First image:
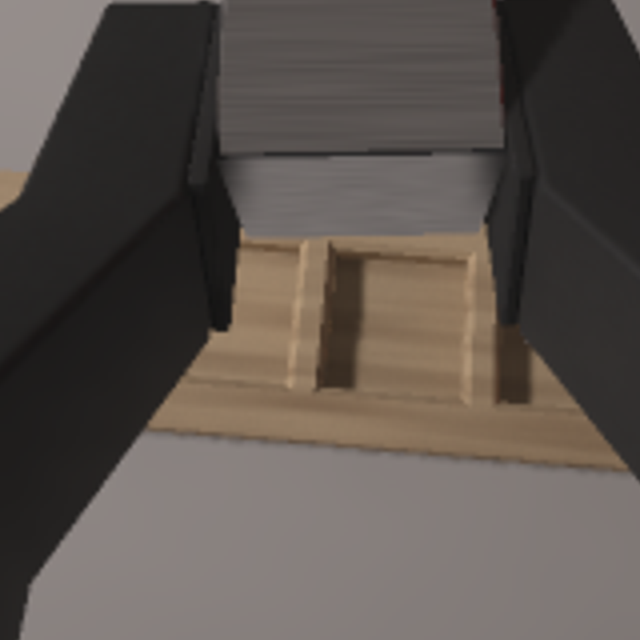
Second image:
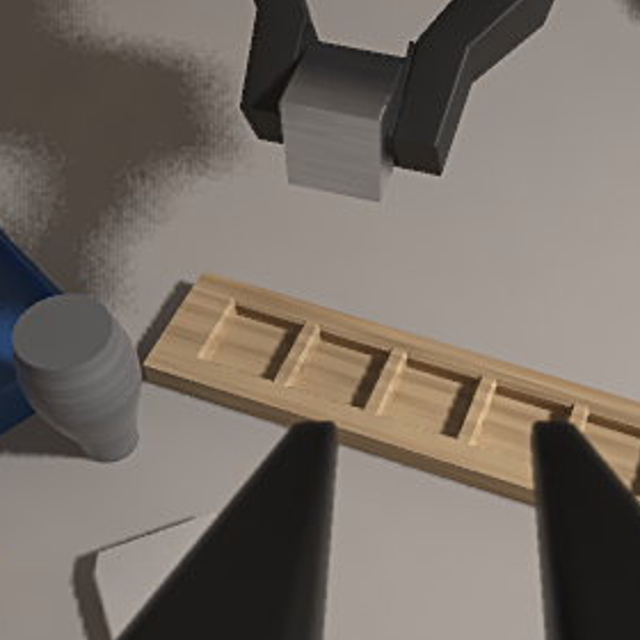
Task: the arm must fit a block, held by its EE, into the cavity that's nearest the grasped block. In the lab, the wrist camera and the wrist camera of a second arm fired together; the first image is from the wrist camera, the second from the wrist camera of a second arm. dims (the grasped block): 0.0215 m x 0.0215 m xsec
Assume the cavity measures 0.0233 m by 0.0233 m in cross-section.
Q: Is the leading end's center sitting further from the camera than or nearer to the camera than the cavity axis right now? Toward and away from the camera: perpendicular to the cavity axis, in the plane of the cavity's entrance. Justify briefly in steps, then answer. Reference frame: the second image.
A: Leading end at (347, 162), cavity at (340, 366)
Gap along the axis ≈ 84.5 mm
Pushed straight in, it lands at (355, 377)
Its miss has a component of 12.3 px nearer to the camera
Scale that way ≈ 2.63 px/mm
Offset = 12.3 / 2.63 = 4.7 mm
Final answer: nearer
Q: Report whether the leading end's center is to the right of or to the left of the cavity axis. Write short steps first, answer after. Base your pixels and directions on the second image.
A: Leading end at (347, 162), cavity at (340, 366)
Gap along the axis ≈ 84.5 mm
Pushed straight in, it lands at (355, 377)
Its miss has a component of 14.9 px to the right
Scale that way ≈ 3.27 px/mm
Offset = 14.9 / 3.27 = 4.6 mm
Final answer: right
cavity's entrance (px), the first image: (397, 320)
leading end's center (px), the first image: (360, 128)
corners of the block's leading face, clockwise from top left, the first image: (253, 31), (463, 27), (478, 234), (247, 239)
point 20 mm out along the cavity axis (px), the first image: (400, 296)
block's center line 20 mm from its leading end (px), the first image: (359, 40)
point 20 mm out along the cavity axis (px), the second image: (337, 324)
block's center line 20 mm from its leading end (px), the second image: (344, 90)
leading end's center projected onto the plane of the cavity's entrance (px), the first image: (362, 303)
